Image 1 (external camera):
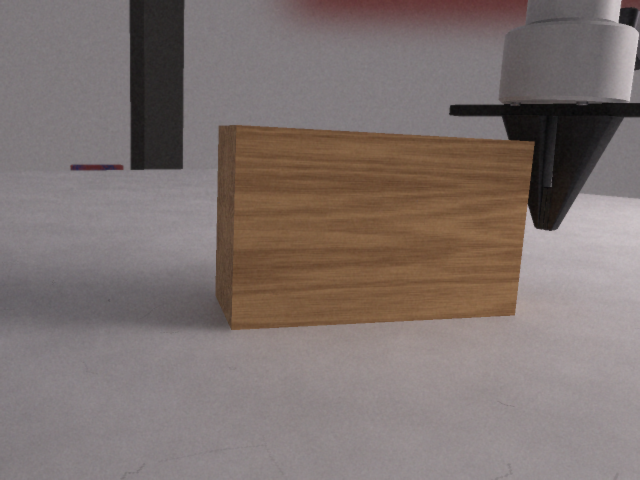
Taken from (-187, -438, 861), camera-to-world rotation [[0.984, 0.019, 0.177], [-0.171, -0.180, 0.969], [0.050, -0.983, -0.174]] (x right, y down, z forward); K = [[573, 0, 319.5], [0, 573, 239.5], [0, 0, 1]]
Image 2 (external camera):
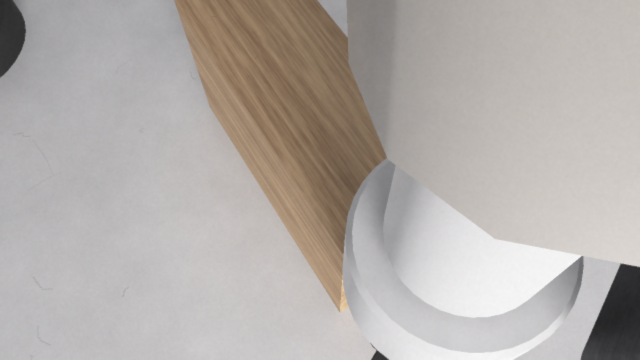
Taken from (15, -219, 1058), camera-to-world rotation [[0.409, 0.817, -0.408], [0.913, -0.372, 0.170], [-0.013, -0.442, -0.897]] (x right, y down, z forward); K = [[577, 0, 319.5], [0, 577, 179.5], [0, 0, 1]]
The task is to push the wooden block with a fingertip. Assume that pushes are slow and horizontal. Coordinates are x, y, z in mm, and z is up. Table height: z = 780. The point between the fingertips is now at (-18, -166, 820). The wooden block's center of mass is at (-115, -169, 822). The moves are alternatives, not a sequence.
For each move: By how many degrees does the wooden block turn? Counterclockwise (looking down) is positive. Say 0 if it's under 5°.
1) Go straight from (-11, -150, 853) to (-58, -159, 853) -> 0
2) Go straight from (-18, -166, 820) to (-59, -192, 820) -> -10
